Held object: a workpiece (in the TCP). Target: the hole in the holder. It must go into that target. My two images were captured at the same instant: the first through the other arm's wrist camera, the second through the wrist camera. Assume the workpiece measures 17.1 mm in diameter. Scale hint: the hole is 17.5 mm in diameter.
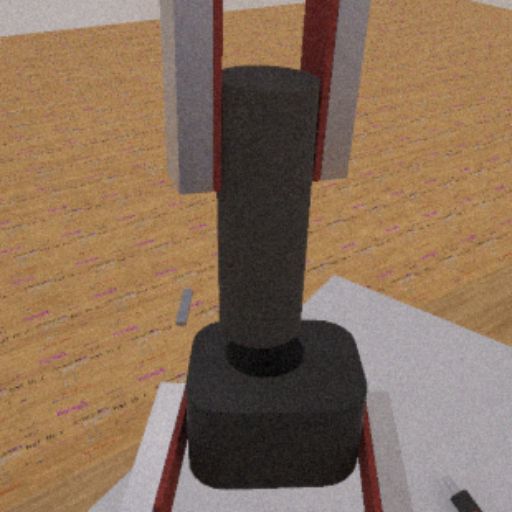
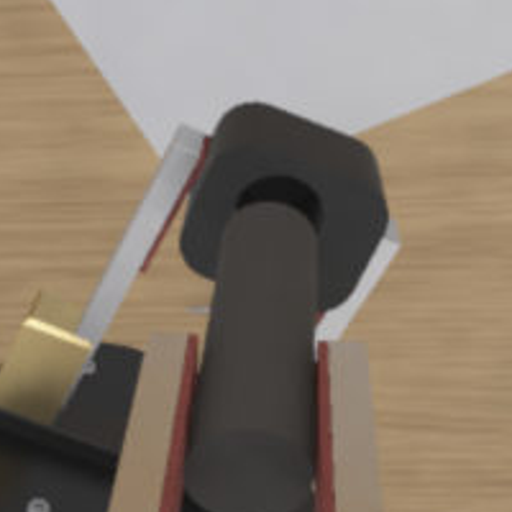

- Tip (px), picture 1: [260, 321]
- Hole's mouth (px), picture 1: [265, 351]
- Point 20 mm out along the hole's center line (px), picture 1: [268, 271]
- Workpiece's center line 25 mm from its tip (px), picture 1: [263, 215]
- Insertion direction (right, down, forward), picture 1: [-0.07, 0.90, 0.44]
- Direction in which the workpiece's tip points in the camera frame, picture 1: [-0.07, 0.86, 0.51]
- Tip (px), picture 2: [269, 241]
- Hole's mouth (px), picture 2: [278, 215]
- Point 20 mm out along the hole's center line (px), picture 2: [277, 275]
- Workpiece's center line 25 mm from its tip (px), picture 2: [260, 337]
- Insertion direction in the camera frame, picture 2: [-0.02, -0.36, 0.93]
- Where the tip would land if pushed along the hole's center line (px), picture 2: [270, 217]
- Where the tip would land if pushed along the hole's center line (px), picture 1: [259, 354]
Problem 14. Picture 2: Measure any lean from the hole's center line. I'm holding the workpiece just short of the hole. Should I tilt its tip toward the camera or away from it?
Away from the camera.
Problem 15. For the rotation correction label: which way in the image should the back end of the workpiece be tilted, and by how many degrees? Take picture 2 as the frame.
Right, 2°
